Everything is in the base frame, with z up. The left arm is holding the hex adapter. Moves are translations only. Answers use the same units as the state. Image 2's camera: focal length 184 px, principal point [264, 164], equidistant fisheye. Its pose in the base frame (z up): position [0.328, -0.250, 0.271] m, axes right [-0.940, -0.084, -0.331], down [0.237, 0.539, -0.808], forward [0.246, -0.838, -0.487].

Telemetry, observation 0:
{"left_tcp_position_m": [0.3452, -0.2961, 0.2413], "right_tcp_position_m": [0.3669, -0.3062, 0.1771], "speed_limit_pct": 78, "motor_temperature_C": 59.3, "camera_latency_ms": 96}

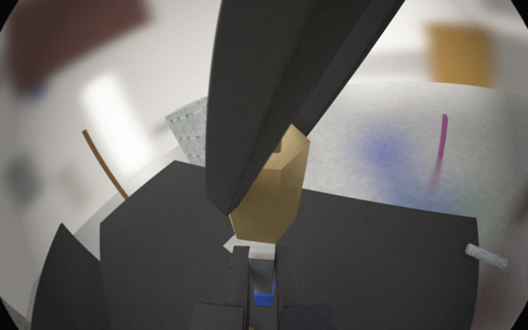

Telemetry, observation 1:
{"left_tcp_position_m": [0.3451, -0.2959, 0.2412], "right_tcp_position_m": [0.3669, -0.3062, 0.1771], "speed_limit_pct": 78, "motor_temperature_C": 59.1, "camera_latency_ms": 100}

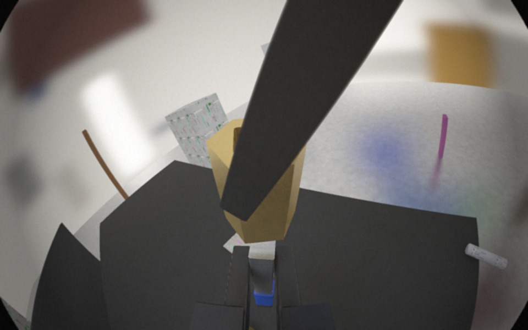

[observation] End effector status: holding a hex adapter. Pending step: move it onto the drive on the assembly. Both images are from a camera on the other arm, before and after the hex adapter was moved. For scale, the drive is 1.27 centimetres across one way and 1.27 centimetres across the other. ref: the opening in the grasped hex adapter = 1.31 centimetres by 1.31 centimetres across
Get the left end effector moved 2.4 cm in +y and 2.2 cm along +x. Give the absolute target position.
[0.3671, -0.2719, 0.2412]
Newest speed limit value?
78%
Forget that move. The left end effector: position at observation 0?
[0.3452, -0.2961, 0.2413]
